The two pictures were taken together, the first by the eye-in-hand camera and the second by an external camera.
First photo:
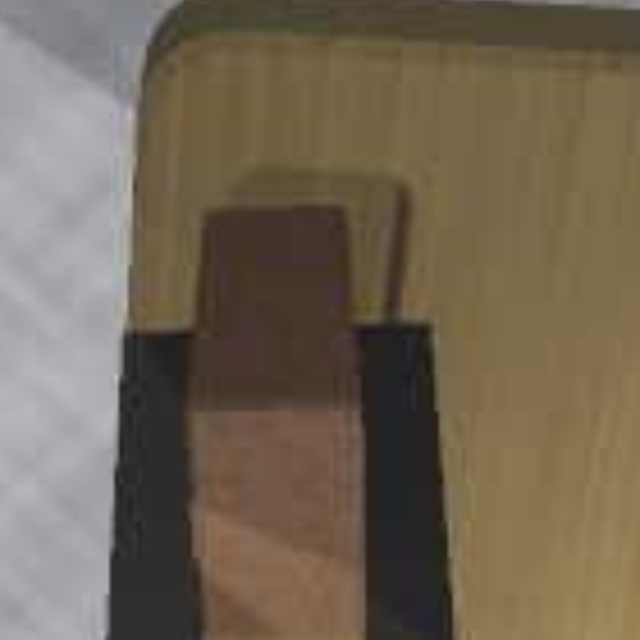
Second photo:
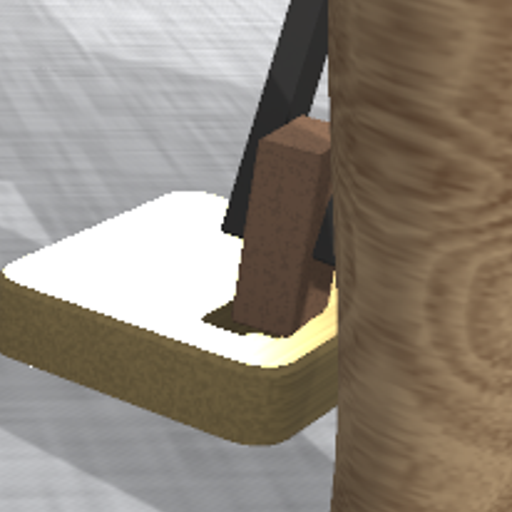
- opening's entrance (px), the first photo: (311, 297)
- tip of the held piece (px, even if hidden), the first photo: (279, 311)
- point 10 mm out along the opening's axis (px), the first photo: (316, 361)
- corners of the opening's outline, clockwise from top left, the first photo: (233, 168), (412, 179), (383, 419), (215, 408)
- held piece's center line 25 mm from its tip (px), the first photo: (277, 495)
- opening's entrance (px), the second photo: (263, 314)
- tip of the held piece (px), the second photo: (279, 314)
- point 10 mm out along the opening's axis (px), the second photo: (272, 253)
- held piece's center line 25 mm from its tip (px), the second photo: (306, 157)
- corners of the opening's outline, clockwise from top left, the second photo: (197, 319), (259, 286), (327, 308), (268, 344)
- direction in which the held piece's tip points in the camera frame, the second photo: [-0.10, 0.88, 0.46]
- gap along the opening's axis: 0.3 mm
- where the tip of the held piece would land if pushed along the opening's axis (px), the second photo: (279, 316)
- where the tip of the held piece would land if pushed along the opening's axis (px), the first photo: (279, 309)

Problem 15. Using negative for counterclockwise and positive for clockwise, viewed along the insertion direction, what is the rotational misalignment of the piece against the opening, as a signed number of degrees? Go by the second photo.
-7°

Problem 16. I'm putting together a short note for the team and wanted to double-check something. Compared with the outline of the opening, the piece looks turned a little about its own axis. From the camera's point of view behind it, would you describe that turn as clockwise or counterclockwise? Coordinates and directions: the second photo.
Counterclockwise

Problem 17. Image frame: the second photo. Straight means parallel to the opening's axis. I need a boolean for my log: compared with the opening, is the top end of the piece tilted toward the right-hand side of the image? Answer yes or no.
yes

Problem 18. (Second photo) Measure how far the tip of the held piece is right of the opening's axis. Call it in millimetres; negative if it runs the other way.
2.4

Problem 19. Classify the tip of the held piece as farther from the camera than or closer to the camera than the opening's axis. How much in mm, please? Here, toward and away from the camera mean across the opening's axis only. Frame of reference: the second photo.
0.0 mm

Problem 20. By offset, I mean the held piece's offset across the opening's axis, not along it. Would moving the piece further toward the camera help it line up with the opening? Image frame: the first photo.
Yes

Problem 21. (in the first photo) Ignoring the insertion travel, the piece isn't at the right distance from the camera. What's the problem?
It's too far from the camera.
